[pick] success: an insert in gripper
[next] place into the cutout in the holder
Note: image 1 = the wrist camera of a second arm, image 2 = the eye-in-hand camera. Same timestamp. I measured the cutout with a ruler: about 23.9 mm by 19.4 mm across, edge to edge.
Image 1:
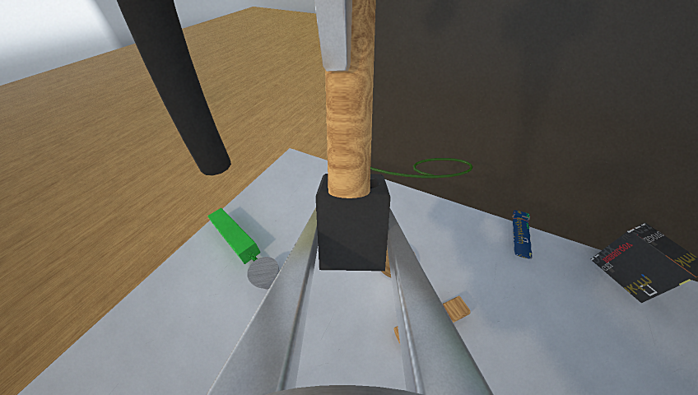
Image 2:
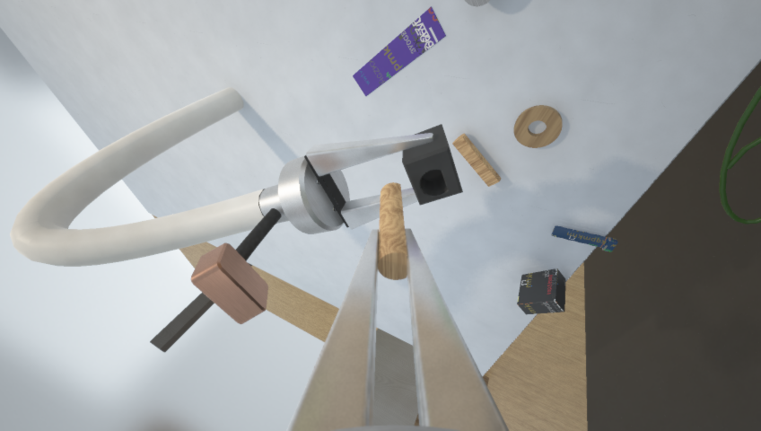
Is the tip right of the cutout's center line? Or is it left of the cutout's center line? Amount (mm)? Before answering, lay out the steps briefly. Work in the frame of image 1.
Tip at (349, 191), cutout at (360, 181)
Gap along the axis ≈ 7.1 mm
Pushed straight in, it lands at (348, 203)
Its miss has a component of 10.9 px left
Scale that way ≈ 1.74 px/mm
Offset = 10.9 / 1.74 = 6.3 mm
Answer: 6.3 mm left

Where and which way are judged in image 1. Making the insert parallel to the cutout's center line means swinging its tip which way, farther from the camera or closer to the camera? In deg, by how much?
4° farther

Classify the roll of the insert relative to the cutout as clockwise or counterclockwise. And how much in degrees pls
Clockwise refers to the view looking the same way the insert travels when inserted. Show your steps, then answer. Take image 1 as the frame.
Across its tip, its midline runs from (330, 188) to (368, 193)
Matched to the cutout, that would run from (328, 191) to (369, 191)
So it's rolled about 21° clockwise
Answer: 21° clockwise

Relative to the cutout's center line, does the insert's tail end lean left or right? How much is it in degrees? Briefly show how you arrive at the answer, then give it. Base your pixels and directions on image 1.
Tip at (349, 191)
50 mm back along its center line: (349, 83)
If it were straight, that would be at (349, 82)
The difference has a component of 0.5 px left
At about 2.3 px/mm, that's 0.5 / 2.3 = 0.2 mm
Its tail end leans asin(0.2 / 50) = 0° that way
Answer: 0°

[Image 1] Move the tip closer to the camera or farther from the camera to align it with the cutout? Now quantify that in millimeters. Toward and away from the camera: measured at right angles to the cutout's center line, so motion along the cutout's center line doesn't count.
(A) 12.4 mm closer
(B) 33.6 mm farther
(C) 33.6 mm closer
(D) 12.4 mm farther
B
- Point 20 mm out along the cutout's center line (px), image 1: (361, 150)
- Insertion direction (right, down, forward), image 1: [0.00, 0.92, 0.40]
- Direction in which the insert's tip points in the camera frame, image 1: [0.00, 0.94, 0.33]
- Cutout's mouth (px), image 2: (435, 183)
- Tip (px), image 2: (393, 194)
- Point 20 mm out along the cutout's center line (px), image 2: (437, 196)
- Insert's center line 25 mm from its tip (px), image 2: (393, 210)
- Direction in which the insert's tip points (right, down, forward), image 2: [0.02, -0.55, 0.83]
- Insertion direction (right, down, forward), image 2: [0.08, -0.57, 0.82]
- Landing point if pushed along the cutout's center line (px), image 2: (393, 189)

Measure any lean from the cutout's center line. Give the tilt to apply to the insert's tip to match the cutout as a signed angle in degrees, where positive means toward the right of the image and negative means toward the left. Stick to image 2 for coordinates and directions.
+4°

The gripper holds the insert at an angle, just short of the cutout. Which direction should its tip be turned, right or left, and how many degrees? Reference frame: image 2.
Right, 4 degrees
